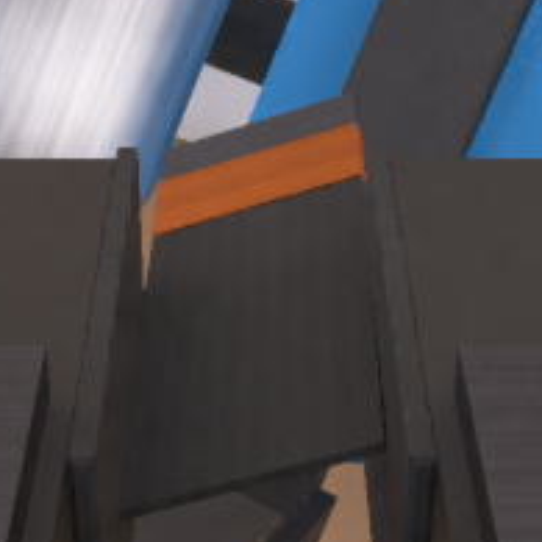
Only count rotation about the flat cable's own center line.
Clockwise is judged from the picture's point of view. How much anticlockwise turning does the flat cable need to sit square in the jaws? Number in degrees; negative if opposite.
-20
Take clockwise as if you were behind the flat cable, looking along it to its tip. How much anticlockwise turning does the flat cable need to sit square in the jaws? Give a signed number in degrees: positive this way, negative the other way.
-20
